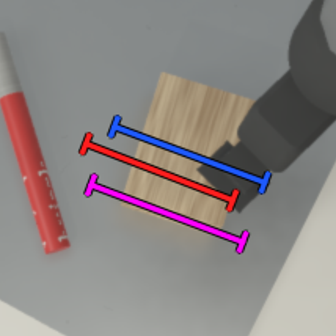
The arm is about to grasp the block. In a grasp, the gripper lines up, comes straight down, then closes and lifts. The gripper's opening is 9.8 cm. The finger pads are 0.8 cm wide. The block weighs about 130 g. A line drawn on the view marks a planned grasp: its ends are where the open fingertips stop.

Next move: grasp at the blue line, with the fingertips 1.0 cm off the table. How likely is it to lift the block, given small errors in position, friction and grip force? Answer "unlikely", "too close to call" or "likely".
likely
